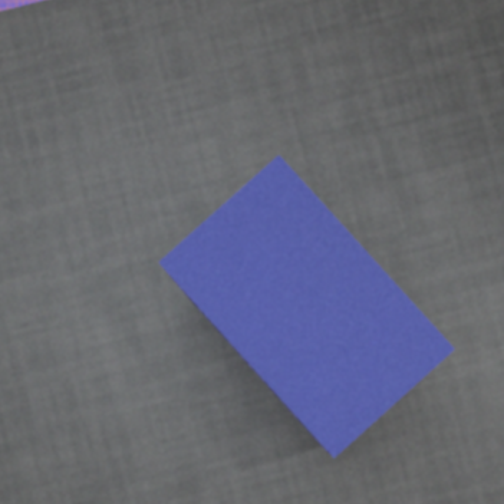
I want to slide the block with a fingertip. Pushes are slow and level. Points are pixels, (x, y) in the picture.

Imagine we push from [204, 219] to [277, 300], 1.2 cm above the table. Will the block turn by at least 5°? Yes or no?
No
